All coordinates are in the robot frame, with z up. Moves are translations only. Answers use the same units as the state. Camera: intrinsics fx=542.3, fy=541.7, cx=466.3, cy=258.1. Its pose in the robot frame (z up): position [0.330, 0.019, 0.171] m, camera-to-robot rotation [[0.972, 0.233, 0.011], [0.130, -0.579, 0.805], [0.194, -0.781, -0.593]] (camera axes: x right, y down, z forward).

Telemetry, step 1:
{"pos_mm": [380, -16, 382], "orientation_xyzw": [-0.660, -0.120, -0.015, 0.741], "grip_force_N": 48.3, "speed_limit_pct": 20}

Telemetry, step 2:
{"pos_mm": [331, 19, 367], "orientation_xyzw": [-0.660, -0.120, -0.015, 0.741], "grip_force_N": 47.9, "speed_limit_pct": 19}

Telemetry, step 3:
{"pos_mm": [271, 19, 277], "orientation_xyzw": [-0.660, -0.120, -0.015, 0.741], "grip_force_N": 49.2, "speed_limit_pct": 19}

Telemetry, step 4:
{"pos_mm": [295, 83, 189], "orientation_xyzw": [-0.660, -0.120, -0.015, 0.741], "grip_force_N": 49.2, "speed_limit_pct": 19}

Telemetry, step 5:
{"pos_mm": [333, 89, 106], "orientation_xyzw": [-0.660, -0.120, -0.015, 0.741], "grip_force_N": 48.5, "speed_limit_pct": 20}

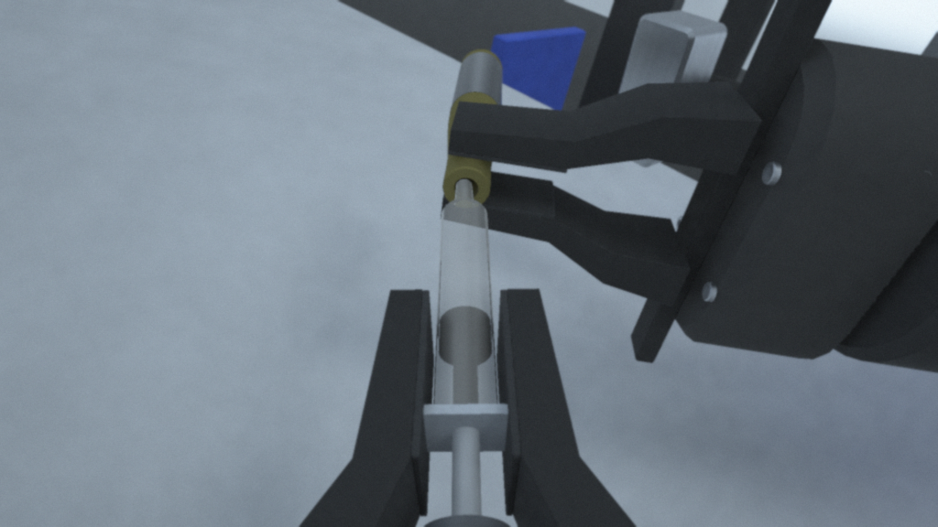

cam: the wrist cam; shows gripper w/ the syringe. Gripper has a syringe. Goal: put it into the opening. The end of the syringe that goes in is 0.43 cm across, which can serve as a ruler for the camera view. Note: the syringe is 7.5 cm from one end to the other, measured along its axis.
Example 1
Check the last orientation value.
[-0.660, -0.120, -0.015, 0.741]
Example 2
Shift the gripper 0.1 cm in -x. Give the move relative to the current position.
[-1, 0, 0]
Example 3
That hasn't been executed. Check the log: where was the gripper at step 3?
[271, 19, 277]
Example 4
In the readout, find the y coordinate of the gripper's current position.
89 mm
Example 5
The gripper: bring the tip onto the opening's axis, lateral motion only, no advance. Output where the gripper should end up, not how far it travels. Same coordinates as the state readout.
[334, 89, 102]
